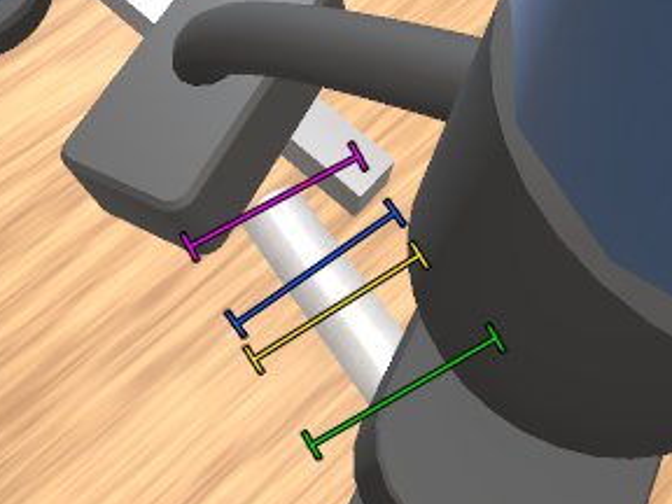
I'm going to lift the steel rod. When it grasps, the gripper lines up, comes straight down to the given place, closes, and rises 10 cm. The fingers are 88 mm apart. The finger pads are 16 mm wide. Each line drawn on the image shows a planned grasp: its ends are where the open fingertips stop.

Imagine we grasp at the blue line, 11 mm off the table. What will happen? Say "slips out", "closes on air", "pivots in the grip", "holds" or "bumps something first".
holds
